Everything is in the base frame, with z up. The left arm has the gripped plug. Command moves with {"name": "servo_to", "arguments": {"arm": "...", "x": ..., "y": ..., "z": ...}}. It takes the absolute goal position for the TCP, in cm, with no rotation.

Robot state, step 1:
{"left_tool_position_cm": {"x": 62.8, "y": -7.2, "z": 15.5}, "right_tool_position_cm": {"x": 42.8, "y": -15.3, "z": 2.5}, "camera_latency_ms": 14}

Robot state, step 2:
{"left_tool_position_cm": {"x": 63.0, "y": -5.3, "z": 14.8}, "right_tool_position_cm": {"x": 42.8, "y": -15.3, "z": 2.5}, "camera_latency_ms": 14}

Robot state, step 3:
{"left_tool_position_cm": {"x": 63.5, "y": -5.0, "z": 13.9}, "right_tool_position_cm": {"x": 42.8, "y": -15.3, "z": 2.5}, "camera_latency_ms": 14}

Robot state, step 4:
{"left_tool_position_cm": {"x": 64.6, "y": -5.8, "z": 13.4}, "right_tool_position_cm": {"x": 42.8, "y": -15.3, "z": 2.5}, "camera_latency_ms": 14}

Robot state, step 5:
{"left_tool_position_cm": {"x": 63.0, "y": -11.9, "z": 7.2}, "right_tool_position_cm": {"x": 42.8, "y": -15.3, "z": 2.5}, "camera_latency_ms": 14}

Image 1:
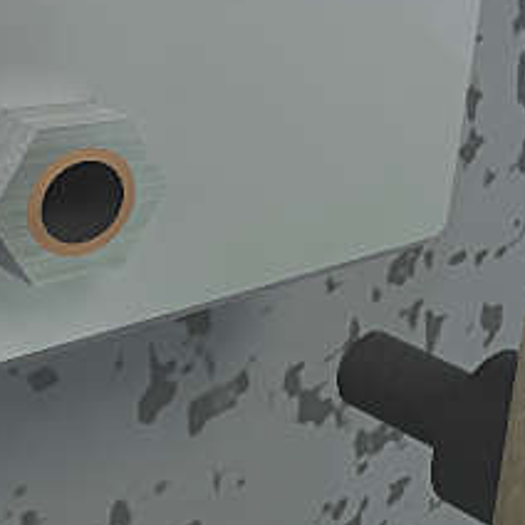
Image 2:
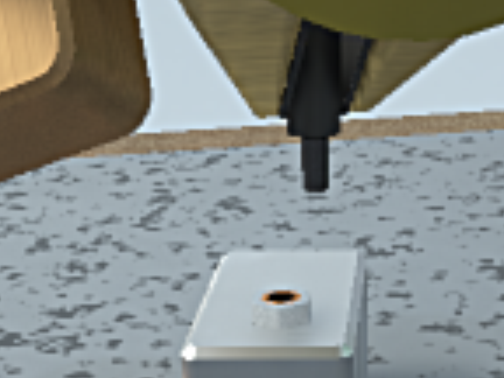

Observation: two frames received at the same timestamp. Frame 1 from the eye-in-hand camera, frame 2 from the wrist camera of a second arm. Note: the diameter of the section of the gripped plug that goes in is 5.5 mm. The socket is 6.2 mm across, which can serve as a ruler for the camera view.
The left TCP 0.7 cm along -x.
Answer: {"name": "servo_to", "arguments": {"arm": "left", "x": 62.3, "y": -11.9, "z": 7.2}}
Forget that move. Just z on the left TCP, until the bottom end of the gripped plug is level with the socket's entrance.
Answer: {"name": "servo_to", "arguments": {"arm": "left", "x": 63.0, "y": -11.9, "z": 5.3}}
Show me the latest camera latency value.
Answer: 14 ms
